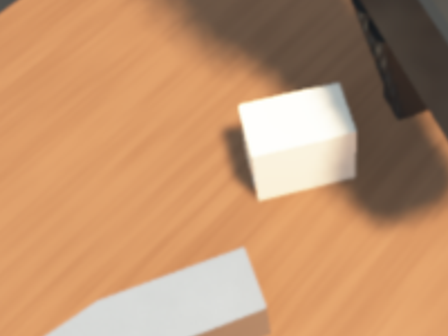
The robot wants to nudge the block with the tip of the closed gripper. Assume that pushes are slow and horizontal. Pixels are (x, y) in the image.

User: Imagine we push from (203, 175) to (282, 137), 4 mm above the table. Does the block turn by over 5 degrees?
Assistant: Yes
